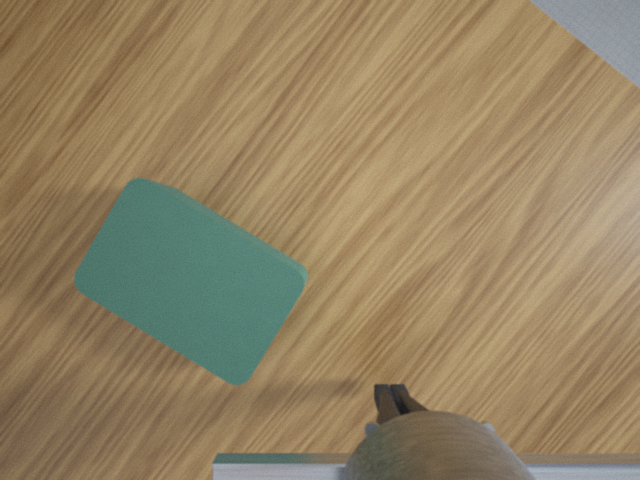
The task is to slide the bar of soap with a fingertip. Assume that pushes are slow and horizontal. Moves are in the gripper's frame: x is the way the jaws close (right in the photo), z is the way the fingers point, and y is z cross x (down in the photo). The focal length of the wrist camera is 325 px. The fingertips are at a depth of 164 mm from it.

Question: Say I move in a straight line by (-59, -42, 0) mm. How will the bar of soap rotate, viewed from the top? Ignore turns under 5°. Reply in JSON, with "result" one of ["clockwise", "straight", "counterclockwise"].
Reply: {"result": "straight"}

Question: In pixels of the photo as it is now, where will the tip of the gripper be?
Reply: (272, 310)
